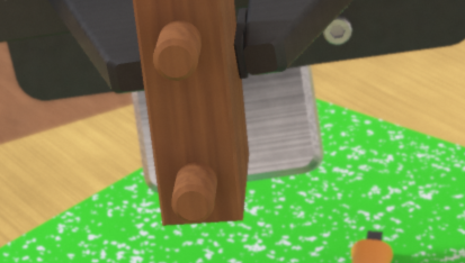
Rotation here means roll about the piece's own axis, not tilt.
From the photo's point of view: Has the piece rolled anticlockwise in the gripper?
no
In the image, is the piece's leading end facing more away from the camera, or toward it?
toward
